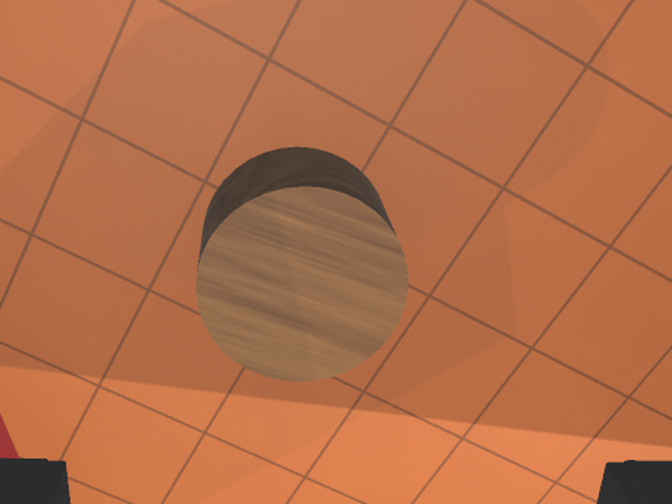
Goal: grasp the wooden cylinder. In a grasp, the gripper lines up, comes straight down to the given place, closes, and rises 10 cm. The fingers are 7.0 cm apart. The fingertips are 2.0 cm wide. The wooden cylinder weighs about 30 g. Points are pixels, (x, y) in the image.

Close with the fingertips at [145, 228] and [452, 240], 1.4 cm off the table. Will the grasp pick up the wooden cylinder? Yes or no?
Yes
